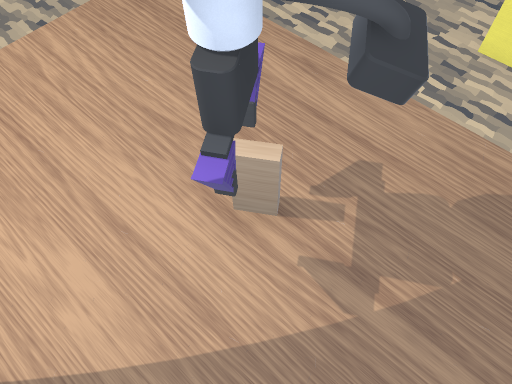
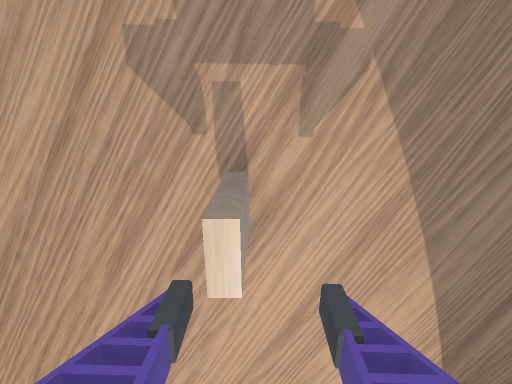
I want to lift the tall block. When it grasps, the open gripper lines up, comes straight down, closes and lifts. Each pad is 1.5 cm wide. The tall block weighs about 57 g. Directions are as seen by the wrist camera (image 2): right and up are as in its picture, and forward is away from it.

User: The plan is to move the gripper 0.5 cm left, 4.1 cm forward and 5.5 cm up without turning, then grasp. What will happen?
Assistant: It's held firmly, and lifts cleanly.

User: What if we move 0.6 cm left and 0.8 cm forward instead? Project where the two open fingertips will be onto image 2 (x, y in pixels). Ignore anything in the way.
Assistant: [185, 289] and [305, 292]

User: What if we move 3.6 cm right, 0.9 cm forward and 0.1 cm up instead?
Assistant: [264, 285] and [383, 288]
